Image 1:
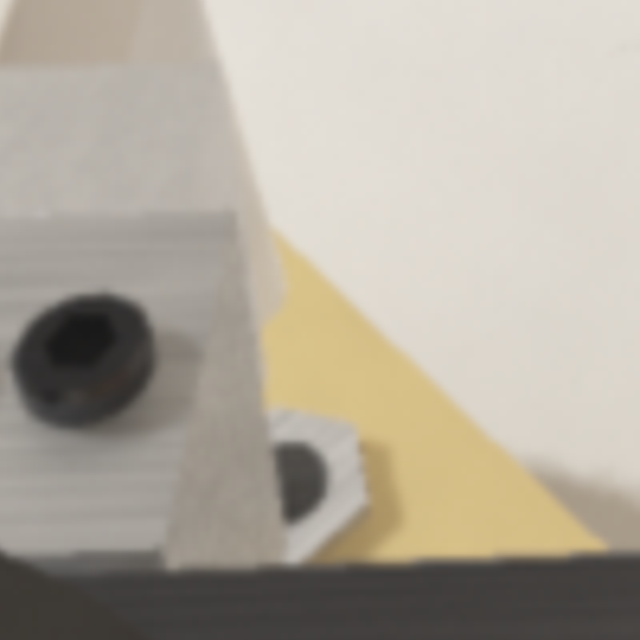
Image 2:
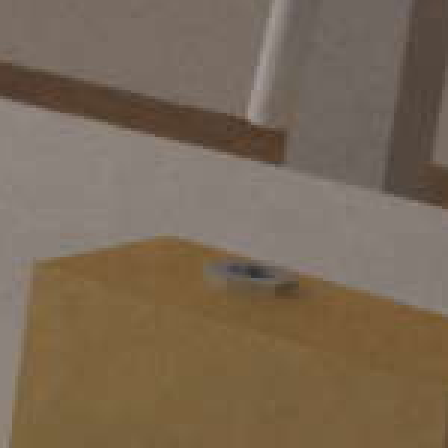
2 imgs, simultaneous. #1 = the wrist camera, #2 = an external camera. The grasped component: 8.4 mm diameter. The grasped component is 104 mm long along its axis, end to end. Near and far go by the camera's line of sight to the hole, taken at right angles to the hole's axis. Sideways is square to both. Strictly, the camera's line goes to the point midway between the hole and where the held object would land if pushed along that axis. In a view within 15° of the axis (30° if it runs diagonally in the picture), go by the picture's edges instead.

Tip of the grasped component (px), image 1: (239, 292)
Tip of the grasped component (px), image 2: (269, 121)
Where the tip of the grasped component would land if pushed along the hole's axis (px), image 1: (285, 460)
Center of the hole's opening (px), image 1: (284, 484)
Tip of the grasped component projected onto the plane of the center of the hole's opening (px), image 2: (247, 267)
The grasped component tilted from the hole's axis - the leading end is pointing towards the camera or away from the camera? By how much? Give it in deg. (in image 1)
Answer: Away, 9°
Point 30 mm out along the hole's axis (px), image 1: (233, 300)
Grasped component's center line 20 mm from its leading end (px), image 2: (294, 18)
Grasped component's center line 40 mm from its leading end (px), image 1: (163, 60)
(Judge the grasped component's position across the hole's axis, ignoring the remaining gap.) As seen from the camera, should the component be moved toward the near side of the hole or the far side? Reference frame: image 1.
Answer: near
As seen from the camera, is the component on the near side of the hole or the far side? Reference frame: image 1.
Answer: far
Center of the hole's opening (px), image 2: (251, 271)
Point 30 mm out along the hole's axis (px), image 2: (275, 111)
